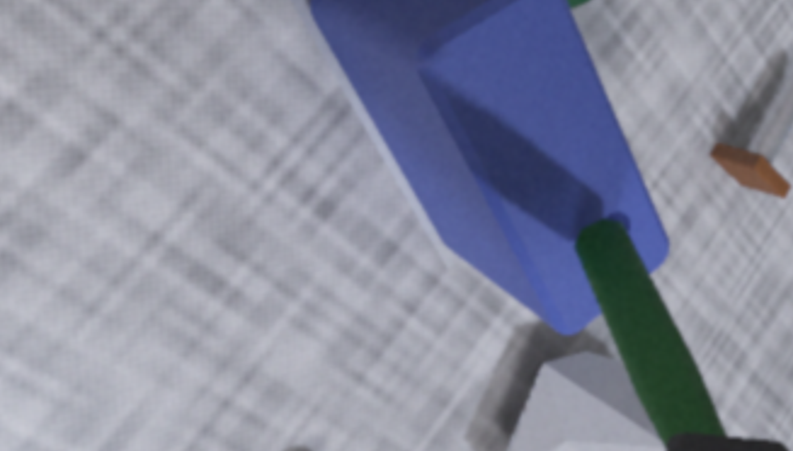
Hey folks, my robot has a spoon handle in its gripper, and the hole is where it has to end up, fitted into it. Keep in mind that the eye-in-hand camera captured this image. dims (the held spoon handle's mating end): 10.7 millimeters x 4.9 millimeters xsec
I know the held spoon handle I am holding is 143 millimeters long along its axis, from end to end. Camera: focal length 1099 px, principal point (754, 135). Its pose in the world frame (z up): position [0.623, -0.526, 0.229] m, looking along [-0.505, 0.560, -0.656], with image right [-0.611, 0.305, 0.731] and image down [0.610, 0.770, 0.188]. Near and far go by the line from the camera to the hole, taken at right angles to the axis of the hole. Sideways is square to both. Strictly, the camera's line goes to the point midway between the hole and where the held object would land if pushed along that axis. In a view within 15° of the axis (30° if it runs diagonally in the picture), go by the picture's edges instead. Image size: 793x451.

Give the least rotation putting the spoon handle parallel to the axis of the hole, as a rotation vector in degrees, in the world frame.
[-3, -20, 0]

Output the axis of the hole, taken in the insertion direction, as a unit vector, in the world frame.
[-0.13, 0.01, -0.99]

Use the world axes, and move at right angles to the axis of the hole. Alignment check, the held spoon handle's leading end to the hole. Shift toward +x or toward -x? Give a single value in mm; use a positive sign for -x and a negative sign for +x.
1

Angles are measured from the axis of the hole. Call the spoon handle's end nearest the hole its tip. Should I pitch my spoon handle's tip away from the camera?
No.

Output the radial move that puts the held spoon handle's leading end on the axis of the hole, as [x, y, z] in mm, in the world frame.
[-1.2, 4.0, 0.2]

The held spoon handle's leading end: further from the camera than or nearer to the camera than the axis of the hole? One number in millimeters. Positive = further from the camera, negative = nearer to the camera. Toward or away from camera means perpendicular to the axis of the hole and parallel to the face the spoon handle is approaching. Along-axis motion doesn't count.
-4

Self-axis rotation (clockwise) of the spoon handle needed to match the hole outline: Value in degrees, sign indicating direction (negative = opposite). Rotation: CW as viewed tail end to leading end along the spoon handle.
0.8
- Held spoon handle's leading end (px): (595, 228)
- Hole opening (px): (604, 237)
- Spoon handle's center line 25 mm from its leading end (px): (626, 294)
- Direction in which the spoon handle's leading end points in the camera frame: [-0.35, -0.40, 0.85]
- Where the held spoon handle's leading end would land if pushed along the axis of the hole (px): (591, 226)
